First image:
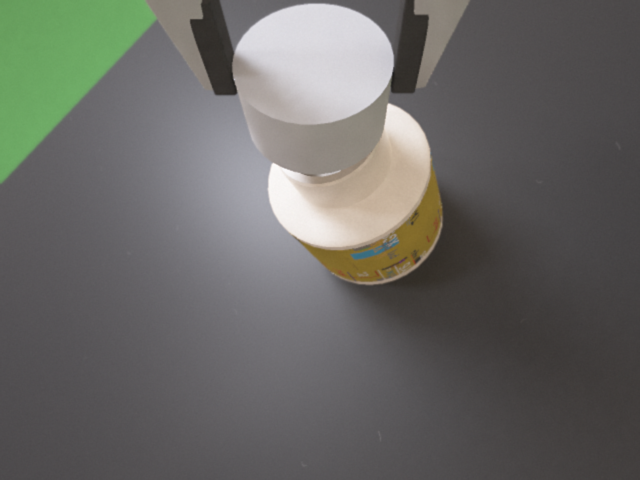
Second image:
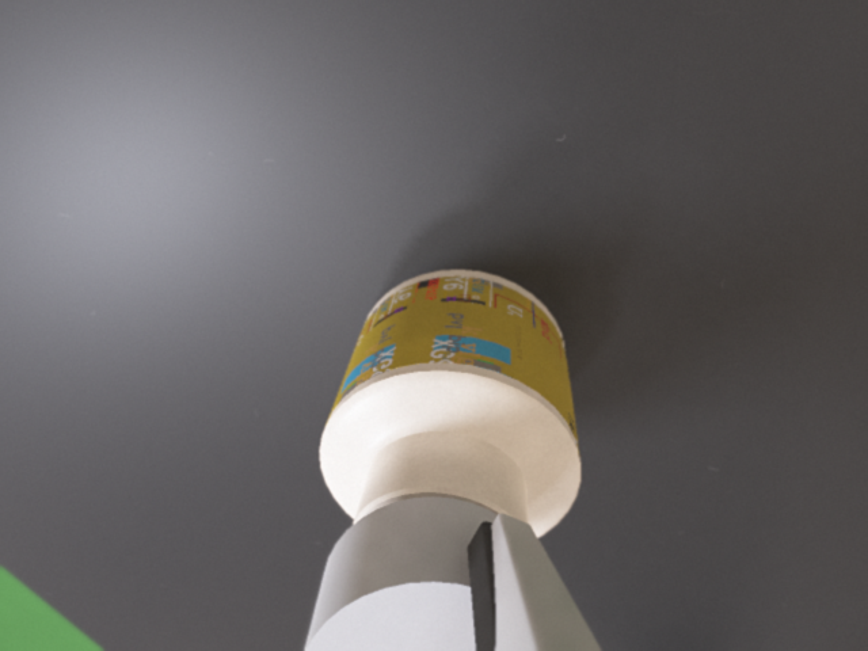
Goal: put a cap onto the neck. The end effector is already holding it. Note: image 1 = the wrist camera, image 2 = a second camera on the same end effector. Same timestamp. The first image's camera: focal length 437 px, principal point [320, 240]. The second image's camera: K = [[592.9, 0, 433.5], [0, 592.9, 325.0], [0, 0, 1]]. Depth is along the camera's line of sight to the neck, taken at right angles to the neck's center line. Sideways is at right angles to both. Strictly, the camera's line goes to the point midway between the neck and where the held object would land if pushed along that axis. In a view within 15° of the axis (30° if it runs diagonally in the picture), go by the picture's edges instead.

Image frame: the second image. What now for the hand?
Swing the cap's back end 5° left and 17° to the far side, pivoting on its leading end. Then guide it straight on.
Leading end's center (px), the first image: [316, 116]
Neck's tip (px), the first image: [325, 135]
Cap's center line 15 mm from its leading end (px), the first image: [314, 82]
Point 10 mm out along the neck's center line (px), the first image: [315, 117]
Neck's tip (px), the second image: [438, 551]
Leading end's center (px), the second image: [431, 590]
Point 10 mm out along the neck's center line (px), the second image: [433, 593]
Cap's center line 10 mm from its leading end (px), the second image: [431, 628]
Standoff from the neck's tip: 9.5 mm
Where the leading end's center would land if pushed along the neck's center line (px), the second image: [436, 549]
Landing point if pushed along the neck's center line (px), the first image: [326, 133]

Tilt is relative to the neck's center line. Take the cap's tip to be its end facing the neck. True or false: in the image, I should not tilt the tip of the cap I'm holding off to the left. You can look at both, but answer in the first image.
True

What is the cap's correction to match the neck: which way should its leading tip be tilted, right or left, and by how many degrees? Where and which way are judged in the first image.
Right, 16 degrees
